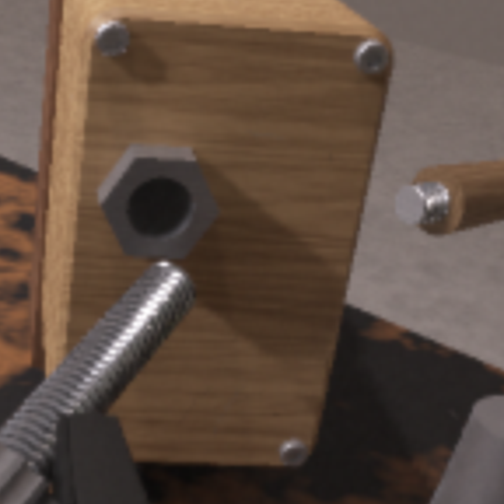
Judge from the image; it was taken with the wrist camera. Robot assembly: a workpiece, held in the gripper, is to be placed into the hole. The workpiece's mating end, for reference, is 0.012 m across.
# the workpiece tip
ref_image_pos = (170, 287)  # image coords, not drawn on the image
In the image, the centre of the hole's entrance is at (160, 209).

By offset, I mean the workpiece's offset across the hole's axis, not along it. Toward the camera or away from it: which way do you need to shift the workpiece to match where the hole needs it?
Toward
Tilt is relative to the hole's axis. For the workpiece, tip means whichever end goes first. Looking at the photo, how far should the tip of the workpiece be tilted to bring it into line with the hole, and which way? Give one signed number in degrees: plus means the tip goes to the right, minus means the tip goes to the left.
-33°
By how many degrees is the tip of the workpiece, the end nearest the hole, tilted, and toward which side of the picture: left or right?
33° to the right
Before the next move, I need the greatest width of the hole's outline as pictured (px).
67
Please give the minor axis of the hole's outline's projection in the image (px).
62
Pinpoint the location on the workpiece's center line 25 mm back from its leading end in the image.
(111, 355)
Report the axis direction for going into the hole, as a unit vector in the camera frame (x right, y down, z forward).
[-0.07, -0.44, 0.89]
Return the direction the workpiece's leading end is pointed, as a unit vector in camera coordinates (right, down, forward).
[0.47, -0.50, 0.73]
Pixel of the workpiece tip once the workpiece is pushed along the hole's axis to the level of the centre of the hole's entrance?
(167, 279)
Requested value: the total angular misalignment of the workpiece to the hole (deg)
33
